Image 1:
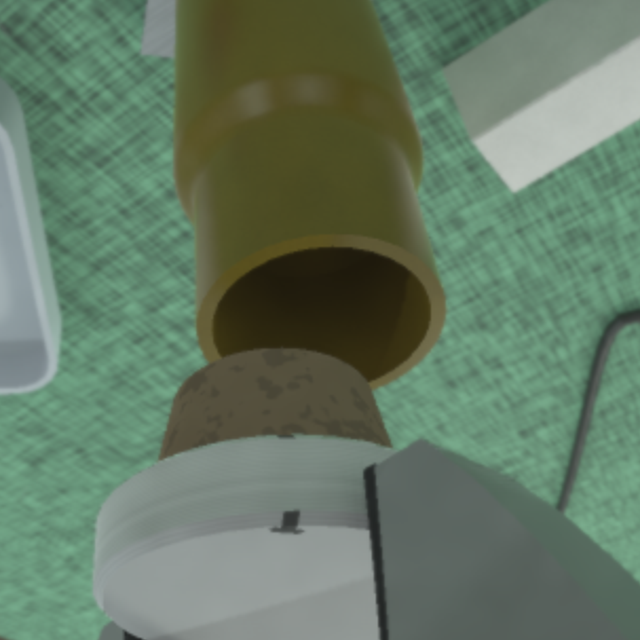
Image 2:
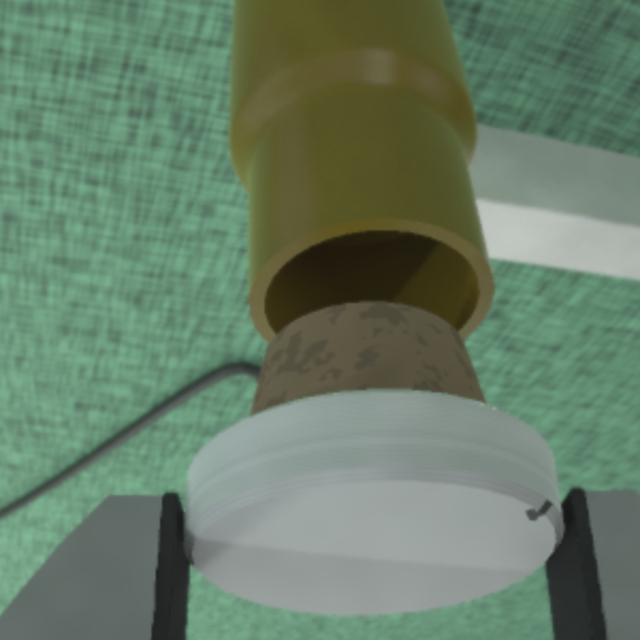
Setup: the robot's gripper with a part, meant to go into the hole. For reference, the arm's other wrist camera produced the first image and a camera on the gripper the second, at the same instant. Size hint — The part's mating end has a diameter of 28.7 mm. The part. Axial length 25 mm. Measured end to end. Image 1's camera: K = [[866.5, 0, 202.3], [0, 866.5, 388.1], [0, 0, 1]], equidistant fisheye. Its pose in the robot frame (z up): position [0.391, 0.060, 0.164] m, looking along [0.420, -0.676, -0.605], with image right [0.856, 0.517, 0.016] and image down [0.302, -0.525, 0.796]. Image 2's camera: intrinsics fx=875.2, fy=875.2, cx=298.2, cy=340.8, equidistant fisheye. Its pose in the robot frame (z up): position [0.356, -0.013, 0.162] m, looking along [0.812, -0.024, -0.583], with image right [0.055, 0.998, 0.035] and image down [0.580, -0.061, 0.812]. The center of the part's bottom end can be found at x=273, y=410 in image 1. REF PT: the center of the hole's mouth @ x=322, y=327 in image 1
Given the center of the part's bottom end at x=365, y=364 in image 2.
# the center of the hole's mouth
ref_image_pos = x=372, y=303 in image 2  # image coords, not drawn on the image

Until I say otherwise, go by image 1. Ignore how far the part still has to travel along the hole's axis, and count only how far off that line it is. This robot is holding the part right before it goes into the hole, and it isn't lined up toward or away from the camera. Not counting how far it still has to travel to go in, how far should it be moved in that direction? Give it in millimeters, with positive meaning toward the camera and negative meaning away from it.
-3.3 mm
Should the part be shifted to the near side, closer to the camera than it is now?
No
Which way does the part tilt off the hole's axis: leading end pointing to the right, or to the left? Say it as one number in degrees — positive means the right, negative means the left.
1
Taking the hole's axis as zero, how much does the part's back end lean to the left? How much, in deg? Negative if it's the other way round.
1
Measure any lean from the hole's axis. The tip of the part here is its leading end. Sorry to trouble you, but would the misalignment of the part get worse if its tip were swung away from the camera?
No
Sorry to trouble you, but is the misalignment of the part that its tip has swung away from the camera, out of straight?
No
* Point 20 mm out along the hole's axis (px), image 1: x=339, y=453
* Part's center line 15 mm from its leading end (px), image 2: x=371, y=477
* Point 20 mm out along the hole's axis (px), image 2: x=386, y=431
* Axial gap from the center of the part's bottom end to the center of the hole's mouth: 15.1 mm
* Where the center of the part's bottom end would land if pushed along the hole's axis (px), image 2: x=356, y=268
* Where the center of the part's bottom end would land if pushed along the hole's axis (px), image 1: x=265, y=317
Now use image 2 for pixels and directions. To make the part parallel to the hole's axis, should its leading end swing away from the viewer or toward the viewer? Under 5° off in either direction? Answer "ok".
ok
